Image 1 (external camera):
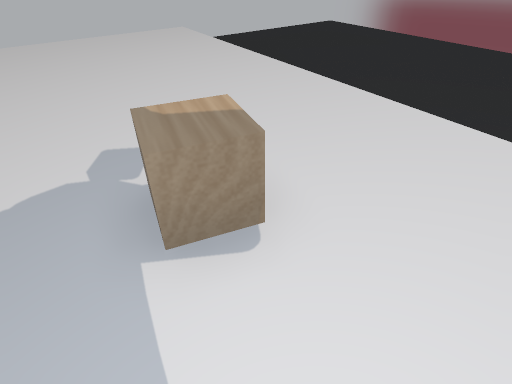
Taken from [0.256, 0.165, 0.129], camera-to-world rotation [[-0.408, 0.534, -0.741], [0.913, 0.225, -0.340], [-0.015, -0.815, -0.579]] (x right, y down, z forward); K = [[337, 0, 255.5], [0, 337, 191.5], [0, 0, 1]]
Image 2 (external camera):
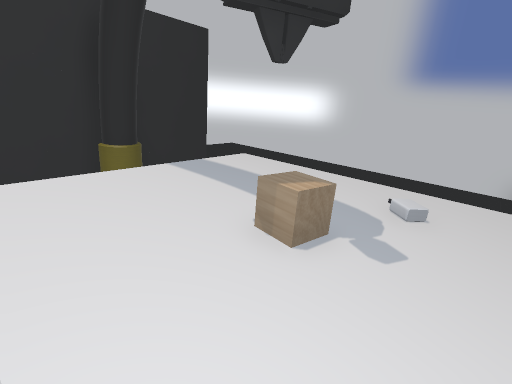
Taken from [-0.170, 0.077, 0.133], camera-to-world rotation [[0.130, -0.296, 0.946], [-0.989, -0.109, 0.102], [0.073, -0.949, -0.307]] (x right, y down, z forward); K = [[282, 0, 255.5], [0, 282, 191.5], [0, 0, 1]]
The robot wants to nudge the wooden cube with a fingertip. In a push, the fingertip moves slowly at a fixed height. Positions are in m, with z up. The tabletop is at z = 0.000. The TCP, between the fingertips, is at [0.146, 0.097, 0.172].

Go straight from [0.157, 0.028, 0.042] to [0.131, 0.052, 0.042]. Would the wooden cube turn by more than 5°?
No.
